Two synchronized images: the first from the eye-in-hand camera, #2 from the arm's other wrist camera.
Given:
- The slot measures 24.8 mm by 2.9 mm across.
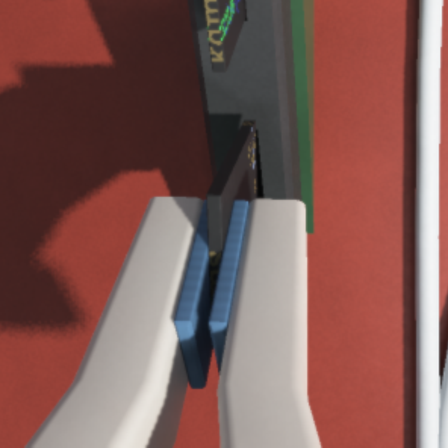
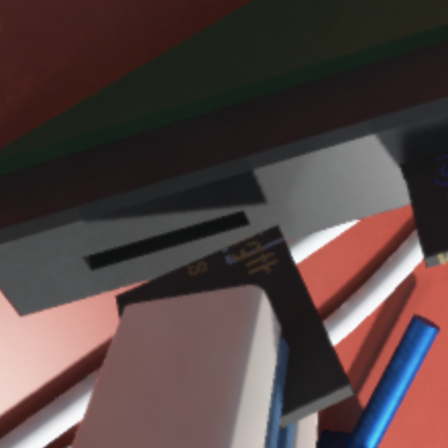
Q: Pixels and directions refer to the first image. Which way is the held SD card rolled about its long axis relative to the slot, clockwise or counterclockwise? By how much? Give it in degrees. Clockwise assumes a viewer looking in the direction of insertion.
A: clockwise, 2°
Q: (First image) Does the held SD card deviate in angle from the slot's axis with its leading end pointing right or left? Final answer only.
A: right
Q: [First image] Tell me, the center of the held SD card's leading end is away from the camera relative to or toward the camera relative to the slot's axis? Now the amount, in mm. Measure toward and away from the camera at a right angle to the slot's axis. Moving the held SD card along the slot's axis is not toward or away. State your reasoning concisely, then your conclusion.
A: The first image: leading end at [251, 179], slot at [255, 179]
The second image: leading end at [200, 264], slot at [166, 240]
Let g be the gap along the axis, d the offset away from the first image's camera, and s the offset to the right in the first image
s ≈ -0.9 mm
In the first image it looks 0.1 mm out along the axis: 0.64 g + 0.77 d = 0.1
In the second image it looks 4.9 mm across the axis (right is positive): -0.97 d + 0.25 s = 4.9
Solving: g = 6.5 mm, d = -5.3 mm
Answer: toward, 5.3 mm
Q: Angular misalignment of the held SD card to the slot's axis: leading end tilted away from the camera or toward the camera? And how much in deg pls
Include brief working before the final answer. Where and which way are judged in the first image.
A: Leading end at [251, 179]
30 mm back along its center line: [218, 264]
If it were straight, that would be at [223, 304]
The difference has a component of 33.7 px toward the camera
At about 4.7 px/mm, that's 33.7 / 4.7 = 7.2 mm
Its rear end leans asin(7.2 / 30) = 14° that way, so its leading end points away from the camera
Answer: away, 14°
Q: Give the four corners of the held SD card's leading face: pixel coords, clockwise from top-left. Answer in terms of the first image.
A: [244, 119], [255, 120], [257, 235], [246, 235]
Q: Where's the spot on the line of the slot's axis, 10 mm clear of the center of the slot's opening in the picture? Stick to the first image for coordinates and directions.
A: [248, 212]
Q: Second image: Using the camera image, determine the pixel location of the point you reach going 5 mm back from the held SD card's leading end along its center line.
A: [207, 286]
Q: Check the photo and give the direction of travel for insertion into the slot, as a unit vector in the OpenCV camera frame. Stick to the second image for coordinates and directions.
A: [-0.11, -0.58, 0.81]
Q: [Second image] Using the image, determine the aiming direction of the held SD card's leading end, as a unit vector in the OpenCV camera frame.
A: [-0.34, -0.49, 0.80]
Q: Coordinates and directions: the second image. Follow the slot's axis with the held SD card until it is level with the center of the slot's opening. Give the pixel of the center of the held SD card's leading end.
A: [202, 233]
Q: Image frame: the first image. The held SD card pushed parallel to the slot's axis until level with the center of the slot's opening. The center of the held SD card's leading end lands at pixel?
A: [255, 158]
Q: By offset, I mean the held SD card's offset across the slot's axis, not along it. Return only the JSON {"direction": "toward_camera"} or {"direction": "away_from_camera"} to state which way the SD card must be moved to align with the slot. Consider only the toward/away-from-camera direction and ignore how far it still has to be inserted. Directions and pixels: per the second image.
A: {"direction": "away_from_camera"}
